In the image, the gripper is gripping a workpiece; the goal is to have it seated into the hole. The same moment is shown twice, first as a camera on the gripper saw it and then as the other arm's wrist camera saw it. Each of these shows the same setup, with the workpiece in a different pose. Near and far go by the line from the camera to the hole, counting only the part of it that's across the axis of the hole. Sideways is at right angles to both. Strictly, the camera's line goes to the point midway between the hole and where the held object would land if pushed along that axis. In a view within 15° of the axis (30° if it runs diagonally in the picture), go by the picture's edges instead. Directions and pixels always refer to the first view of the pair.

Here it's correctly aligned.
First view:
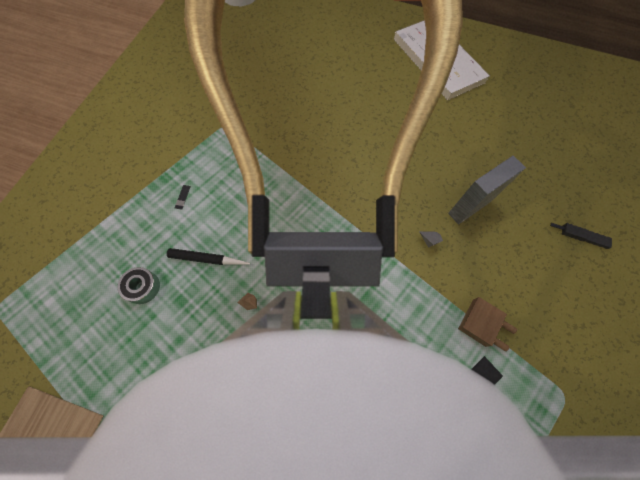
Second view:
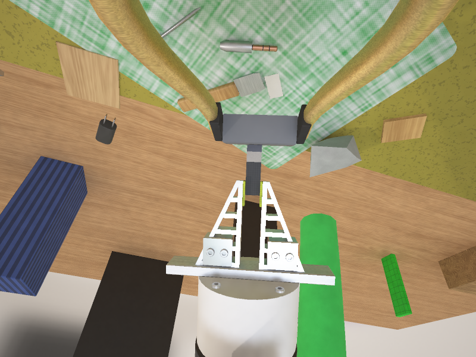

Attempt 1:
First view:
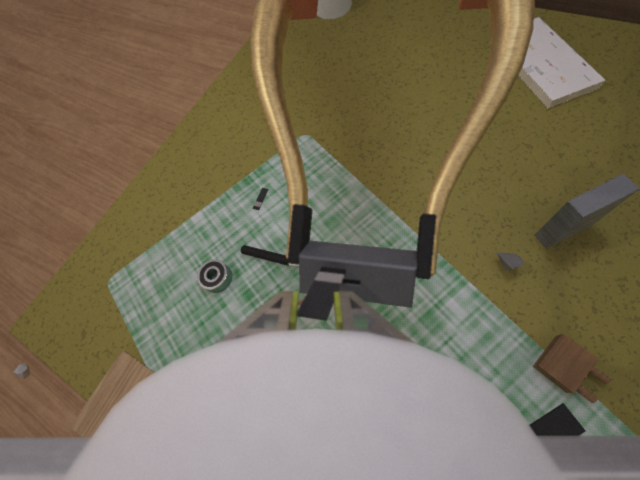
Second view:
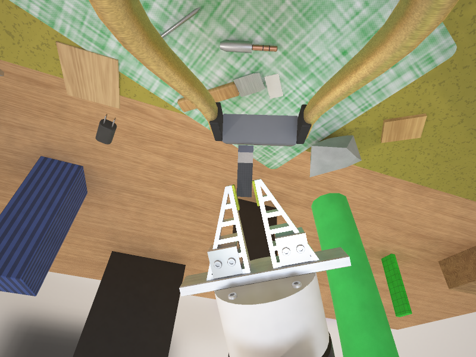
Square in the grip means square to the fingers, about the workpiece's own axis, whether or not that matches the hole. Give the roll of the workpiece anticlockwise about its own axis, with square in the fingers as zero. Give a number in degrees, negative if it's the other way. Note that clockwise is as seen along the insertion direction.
0.2
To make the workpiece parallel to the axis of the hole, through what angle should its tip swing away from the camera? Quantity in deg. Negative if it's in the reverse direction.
1.1
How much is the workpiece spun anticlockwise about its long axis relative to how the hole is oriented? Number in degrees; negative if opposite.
0.0
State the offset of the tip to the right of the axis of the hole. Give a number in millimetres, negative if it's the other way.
-6.1
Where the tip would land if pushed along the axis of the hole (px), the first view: (334, 268)
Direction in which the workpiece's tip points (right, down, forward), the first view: [0.24, -0.36, 0.90]
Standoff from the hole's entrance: 0.8 mm

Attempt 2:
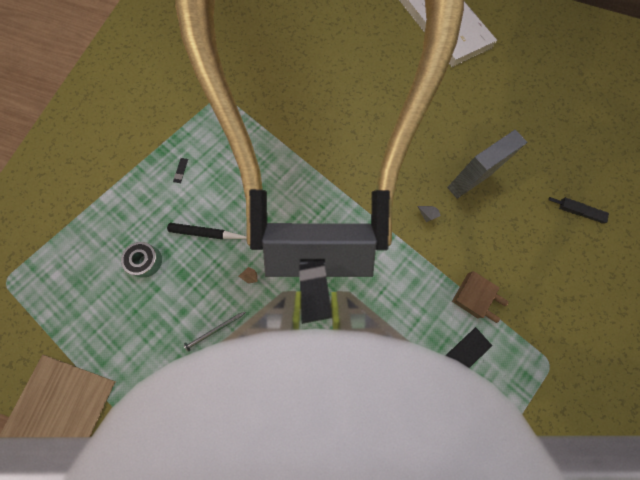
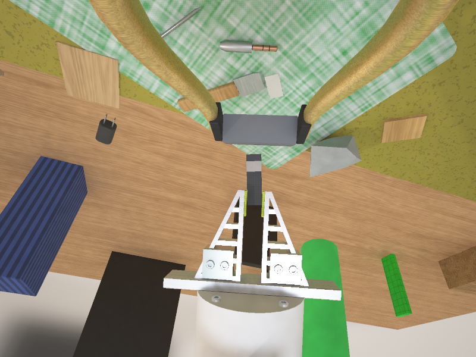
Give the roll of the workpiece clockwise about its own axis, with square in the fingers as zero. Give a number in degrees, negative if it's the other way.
-10.8
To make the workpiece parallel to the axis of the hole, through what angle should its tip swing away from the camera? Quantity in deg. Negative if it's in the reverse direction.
-0.7
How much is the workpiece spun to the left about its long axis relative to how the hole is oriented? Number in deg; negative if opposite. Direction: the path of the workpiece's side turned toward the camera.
10.8
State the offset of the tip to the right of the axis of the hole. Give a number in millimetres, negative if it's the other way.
-0.3
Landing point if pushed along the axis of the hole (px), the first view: (311, 255)
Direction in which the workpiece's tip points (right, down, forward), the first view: [-0.07, -0.45, 0.89]
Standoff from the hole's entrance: 5.6 mm
